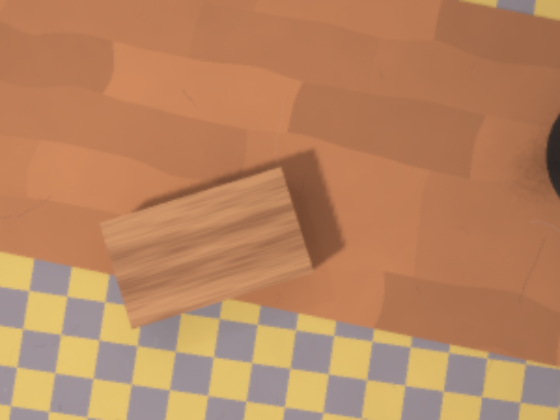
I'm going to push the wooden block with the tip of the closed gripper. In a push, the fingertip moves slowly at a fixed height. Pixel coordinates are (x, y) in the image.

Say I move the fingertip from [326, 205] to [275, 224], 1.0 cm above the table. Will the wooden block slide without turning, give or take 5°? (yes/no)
yes

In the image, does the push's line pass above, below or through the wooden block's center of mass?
Through it

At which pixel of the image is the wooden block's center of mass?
[209, 249]

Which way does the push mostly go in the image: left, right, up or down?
left
